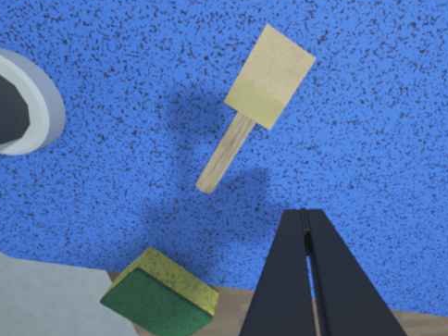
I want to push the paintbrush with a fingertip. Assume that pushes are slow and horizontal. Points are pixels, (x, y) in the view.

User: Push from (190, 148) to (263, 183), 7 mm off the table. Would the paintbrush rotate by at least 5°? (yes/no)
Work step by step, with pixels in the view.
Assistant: In the view, it goes mostly right.
The center of mass is at (251, 109).
The push's line passes below the center of mass.
Pushing right, below the center of mass, turns it counterclockwise.
Answer: yes
